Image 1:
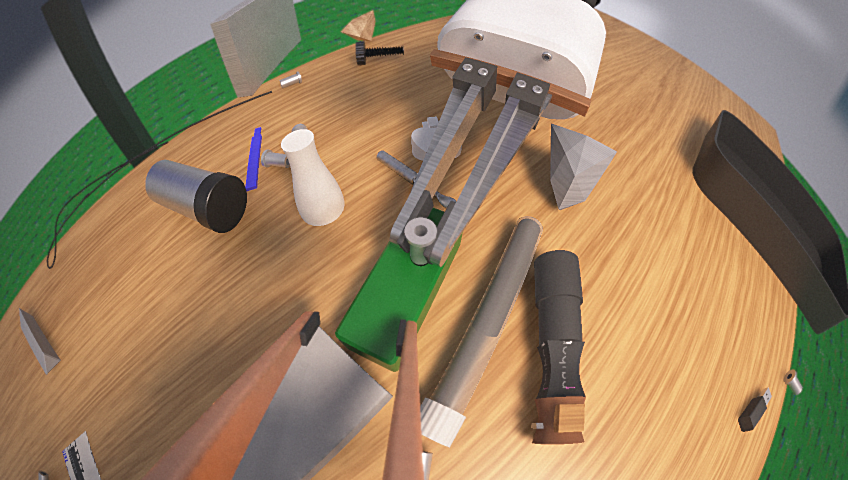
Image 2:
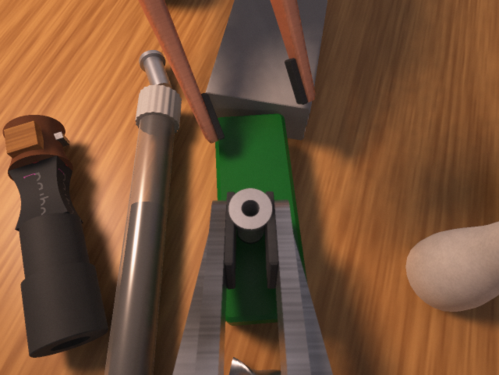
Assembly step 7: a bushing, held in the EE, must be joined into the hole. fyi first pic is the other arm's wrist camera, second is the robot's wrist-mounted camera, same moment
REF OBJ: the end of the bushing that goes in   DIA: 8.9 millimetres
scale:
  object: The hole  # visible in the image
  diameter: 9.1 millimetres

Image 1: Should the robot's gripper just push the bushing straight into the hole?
Yes. It's lined up and straight, so push it straight in.
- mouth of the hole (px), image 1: (420,256)
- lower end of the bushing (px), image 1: (420,255)
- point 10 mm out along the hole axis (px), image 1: (420,244)
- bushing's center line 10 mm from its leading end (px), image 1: (420,243)
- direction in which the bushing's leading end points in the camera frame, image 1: [-0.01, 0.53, 0.85]
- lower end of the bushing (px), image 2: (250,229)
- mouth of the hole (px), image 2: (250,230)
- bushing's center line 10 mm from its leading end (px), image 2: (250,218)
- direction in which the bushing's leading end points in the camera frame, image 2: [0.01, 0.41, 0.91]
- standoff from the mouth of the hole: 1.3 mm
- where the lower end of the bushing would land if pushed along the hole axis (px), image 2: (250,230)
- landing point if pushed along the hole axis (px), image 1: (420,256)
